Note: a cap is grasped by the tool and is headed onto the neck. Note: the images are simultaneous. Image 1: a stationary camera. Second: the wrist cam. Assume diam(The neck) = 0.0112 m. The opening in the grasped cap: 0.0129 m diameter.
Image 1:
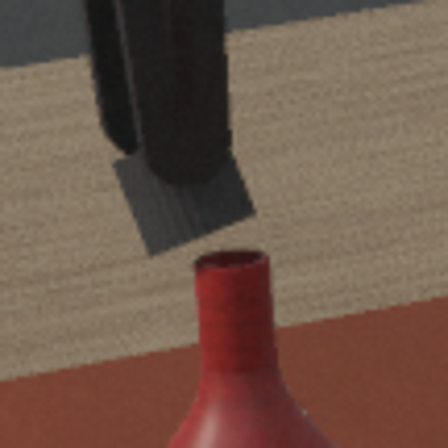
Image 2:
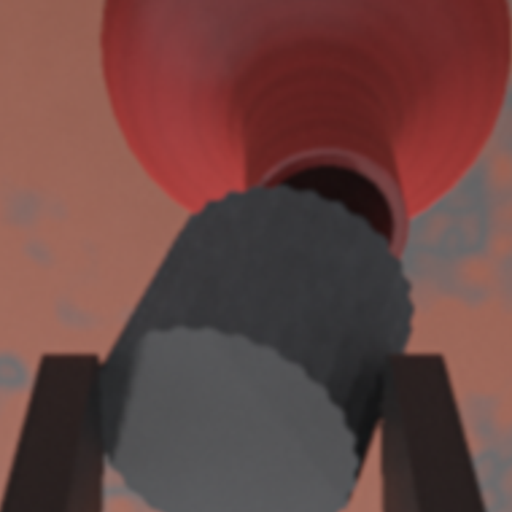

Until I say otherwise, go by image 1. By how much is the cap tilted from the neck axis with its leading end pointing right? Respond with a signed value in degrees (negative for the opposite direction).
17
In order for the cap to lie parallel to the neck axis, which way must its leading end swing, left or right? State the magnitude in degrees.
left, 17°
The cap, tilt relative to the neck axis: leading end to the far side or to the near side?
near side
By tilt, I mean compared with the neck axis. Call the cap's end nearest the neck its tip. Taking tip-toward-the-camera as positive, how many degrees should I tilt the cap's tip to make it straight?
-14 degrees
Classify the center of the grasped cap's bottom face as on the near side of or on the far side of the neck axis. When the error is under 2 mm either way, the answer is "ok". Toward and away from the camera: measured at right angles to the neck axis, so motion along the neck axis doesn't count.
ok
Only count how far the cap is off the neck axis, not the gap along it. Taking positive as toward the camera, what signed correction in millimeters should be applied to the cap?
+1 mm
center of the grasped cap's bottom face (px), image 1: x=203, y=235
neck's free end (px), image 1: x=231, y=258
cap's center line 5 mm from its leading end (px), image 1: x=190, y=203
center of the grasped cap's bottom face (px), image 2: x=290, y=291
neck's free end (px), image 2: x=326, y=227
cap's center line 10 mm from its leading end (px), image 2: x=245, y=388
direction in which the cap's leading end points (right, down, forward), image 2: [0.30, -0.50, 0.81]
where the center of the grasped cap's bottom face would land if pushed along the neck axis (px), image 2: x=289, y=270
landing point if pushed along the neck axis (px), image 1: x=205, y=257
